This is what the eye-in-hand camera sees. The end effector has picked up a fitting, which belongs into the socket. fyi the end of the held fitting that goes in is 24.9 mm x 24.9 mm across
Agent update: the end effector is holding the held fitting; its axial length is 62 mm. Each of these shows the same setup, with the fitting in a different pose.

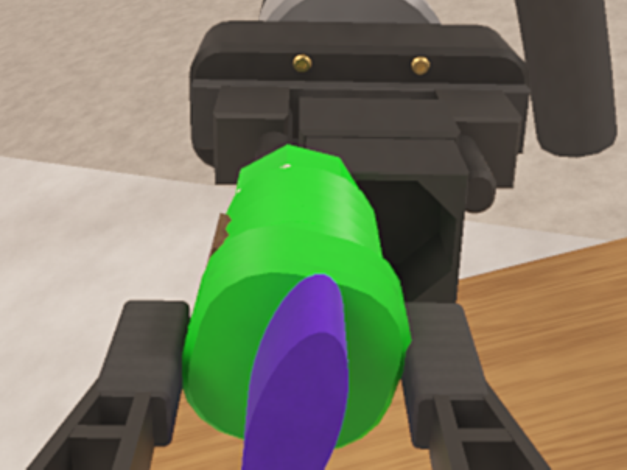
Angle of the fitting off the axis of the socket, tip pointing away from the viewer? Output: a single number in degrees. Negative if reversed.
0

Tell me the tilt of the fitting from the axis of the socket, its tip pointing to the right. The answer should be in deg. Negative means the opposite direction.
0
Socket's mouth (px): [384, 244]

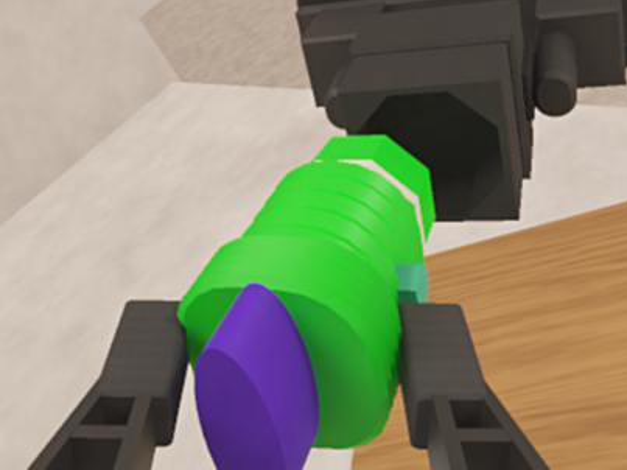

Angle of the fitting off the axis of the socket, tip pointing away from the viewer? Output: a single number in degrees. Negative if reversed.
0

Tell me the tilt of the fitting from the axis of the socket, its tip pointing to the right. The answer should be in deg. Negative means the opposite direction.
4
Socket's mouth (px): [428, 157]

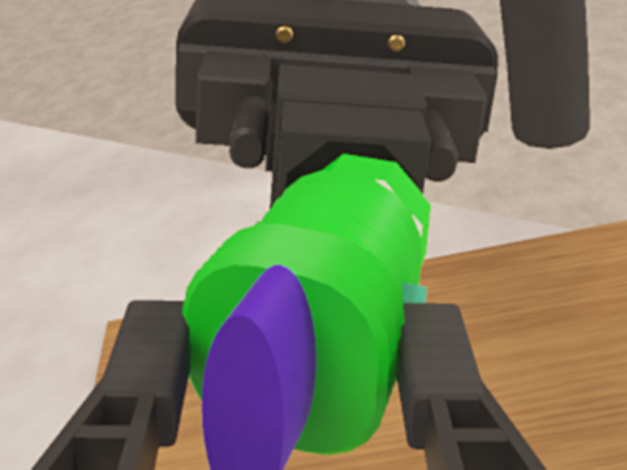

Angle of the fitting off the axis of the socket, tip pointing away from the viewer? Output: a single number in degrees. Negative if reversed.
6

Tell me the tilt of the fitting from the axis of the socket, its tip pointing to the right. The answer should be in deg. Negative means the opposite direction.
19
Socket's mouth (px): [349, 202]

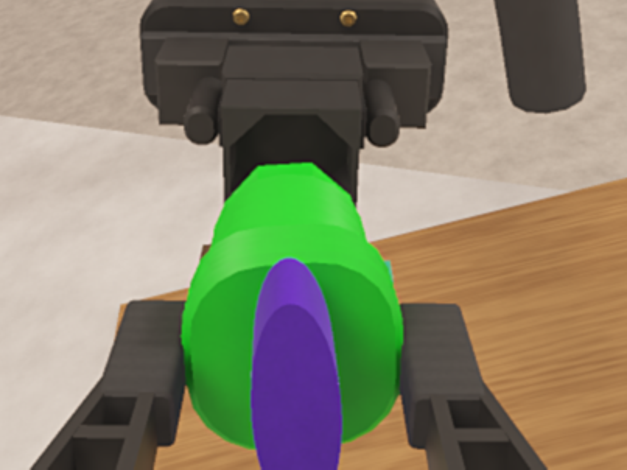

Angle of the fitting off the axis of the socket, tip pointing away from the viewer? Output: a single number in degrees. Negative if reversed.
9

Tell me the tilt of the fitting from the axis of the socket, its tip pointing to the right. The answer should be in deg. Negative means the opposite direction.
-2
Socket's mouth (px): [290, 170]
